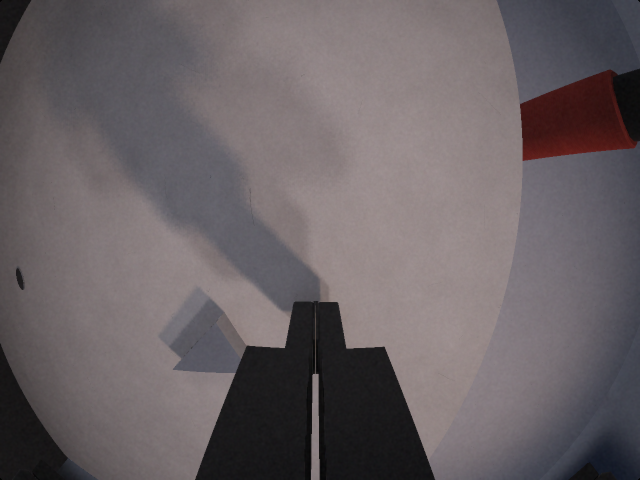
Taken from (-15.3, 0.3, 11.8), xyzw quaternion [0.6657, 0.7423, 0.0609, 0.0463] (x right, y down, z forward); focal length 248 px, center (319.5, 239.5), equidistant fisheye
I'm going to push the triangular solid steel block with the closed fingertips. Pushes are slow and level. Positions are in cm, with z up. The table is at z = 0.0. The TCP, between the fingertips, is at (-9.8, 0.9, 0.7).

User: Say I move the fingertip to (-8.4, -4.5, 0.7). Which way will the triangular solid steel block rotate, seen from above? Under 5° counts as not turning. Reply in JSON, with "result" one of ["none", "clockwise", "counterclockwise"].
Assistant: {"result": "counterclockwise"}
